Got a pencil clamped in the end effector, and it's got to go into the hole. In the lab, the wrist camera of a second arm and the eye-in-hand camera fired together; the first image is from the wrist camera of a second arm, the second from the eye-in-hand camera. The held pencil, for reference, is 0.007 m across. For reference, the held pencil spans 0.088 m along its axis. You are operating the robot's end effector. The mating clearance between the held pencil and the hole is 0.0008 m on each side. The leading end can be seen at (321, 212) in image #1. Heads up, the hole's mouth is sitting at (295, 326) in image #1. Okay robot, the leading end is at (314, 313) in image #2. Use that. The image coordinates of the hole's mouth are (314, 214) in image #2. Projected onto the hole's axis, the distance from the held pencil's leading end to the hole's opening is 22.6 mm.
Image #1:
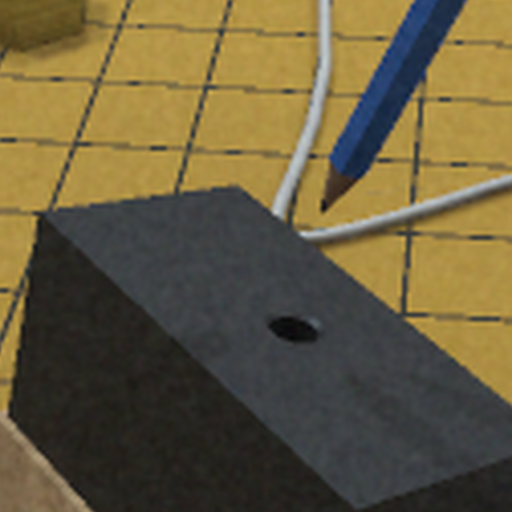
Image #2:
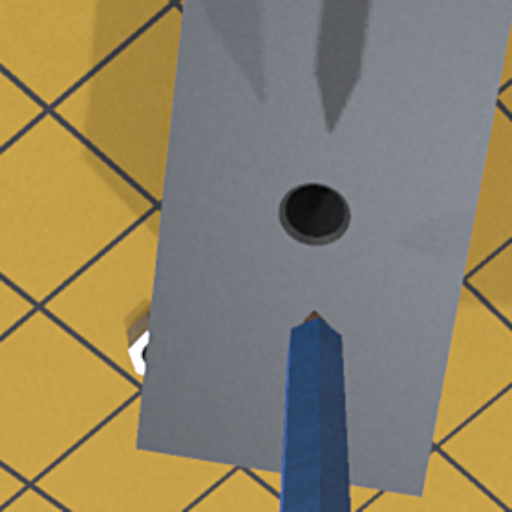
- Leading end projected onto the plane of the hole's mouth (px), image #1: (289, 331)

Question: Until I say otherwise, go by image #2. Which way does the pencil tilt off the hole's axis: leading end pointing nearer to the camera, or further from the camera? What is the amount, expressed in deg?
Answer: 18° further

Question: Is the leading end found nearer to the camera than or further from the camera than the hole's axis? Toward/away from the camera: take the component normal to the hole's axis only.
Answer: Nearer

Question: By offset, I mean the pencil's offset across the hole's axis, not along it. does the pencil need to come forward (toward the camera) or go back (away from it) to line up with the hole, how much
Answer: back, 0.9 mm
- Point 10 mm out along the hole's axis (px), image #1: (308, 275)
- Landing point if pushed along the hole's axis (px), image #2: (328, 211)
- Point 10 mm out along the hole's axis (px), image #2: (308, 257)

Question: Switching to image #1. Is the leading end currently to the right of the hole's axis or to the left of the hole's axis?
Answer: Left

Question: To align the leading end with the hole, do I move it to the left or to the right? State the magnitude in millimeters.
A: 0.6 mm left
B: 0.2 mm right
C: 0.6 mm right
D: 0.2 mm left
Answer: C
